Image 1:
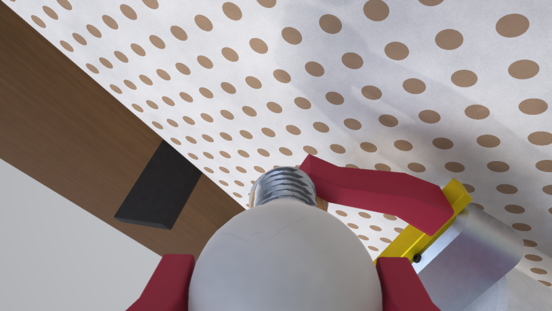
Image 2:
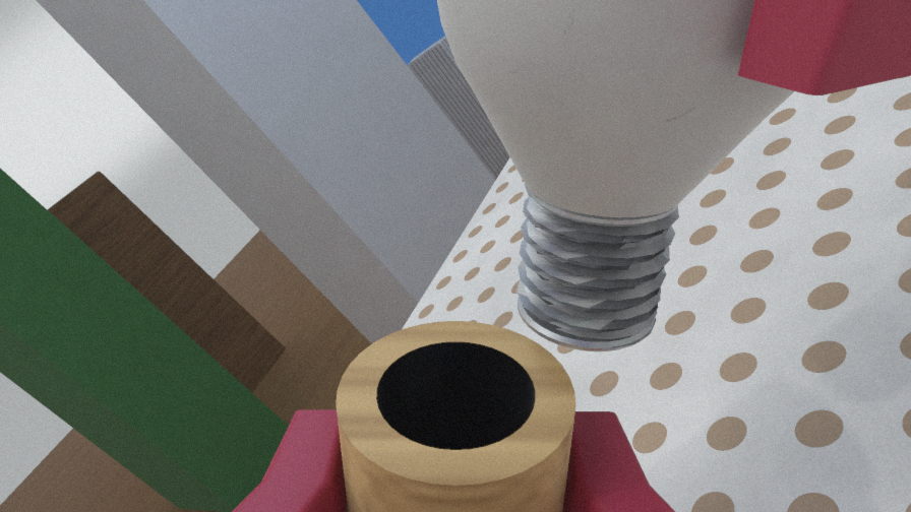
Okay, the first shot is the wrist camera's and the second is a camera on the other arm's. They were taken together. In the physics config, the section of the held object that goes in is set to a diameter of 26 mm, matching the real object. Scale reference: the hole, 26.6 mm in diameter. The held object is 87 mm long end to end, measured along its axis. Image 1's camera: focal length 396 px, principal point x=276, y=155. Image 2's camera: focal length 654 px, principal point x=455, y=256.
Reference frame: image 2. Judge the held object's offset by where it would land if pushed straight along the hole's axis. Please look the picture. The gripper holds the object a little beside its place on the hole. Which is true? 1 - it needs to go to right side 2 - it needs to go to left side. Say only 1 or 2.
2

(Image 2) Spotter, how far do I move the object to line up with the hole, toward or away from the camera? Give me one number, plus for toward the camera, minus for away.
+19.3 mm

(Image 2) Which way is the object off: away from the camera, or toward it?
away

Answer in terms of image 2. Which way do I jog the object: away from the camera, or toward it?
toward
